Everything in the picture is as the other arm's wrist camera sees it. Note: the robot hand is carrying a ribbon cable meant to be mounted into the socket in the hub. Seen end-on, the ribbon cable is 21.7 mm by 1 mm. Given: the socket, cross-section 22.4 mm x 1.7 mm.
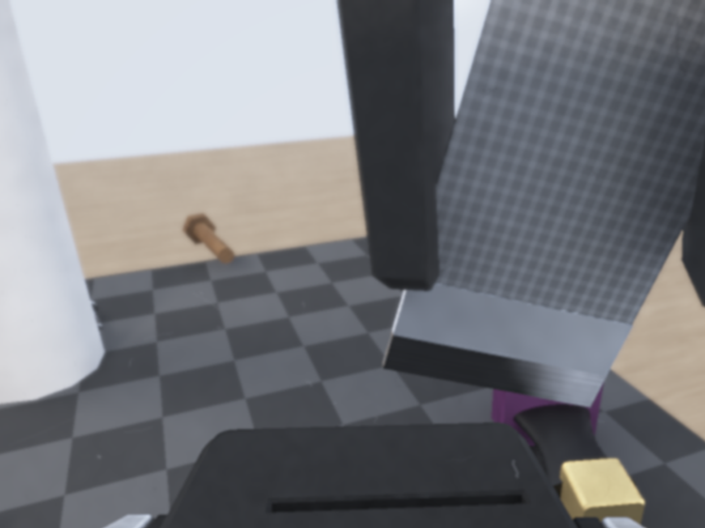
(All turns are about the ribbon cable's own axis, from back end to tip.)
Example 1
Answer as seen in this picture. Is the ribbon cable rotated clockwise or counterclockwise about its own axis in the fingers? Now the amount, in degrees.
Counterclockwise, 18 degrees
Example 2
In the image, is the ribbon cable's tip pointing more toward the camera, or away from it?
Away
